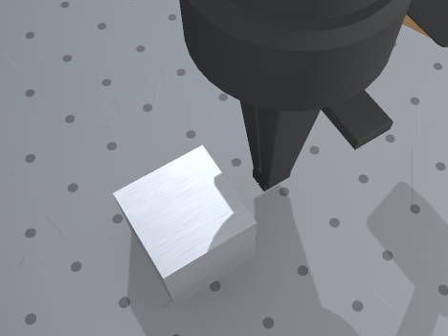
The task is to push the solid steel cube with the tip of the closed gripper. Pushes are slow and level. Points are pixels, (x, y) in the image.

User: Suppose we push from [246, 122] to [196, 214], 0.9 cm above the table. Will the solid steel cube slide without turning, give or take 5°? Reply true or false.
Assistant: false
